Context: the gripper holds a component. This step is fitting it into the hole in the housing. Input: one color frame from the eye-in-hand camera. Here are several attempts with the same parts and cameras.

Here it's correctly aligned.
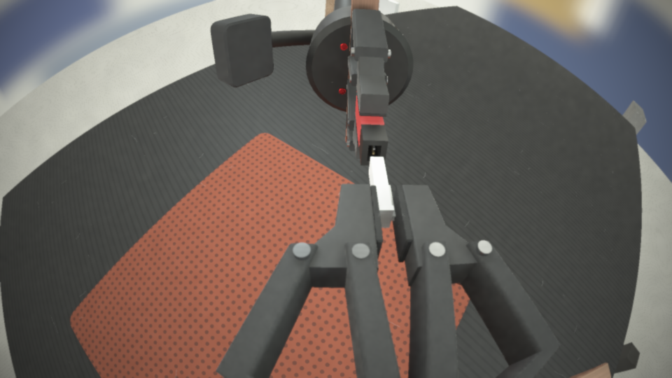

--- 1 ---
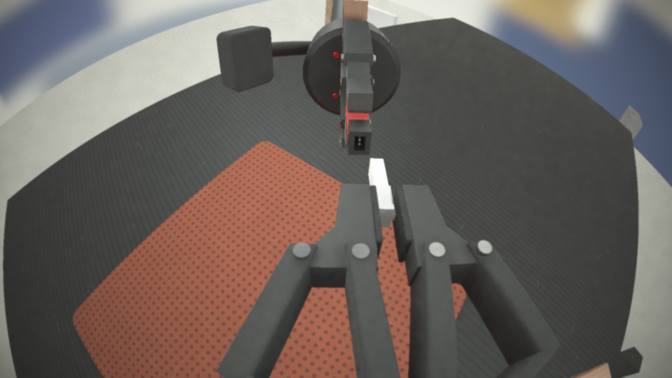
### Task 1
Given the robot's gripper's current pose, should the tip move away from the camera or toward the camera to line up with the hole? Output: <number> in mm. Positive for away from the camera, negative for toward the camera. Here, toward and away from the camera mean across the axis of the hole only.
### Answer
+4.3
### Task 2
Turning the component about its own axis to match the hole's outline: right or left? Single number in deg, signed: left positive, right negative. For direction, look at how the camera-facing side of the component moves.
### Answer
0
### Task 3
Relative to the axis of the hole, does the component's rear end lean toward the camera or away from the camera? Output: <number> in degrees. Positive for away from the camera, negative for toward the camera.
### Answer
0
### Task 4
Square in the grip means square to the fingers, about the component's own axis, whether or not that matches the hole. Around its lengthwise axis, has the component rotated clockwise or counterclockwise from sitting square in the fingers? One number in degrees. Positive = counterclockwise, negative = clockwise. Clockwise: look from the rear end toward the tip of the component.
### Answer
0
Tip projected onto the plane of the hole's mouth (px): (370, 134)
